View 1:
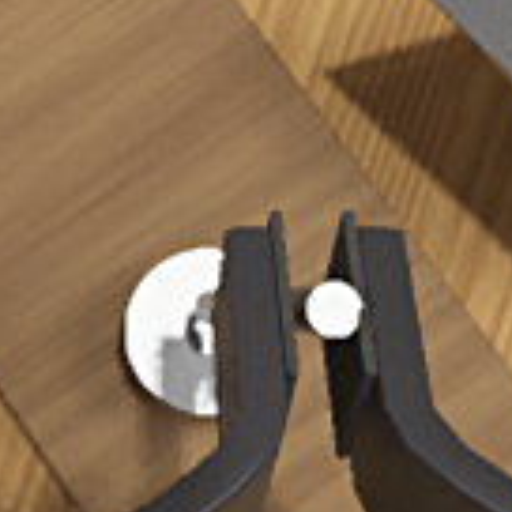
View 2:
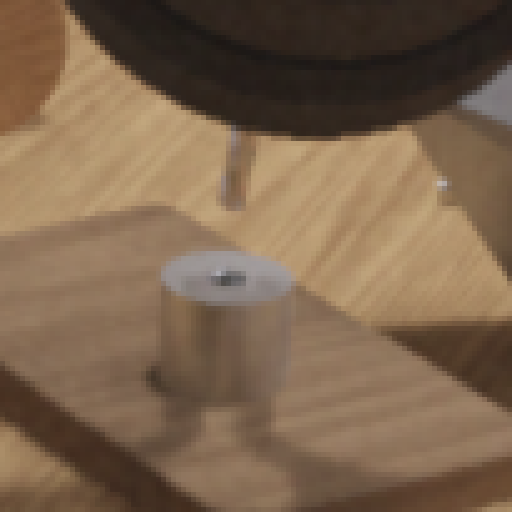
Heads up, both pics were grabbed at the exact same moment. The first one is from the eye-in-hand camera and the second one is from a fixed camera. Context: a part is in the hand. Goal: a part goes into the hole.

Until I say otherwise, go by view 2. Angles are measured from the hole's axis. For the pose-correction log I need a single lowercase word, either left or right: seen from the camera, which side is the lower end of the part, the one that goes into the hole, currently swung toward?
left
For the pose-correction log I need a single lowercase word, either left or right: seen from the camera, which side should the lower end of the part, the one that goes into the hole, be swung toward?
right
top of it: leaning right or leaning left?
right
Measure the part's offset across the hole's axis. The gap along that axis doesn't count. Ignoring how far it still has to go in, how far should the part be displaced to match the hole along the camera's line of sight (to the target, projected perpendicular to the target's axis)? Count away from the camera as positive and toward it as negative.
-3 mm
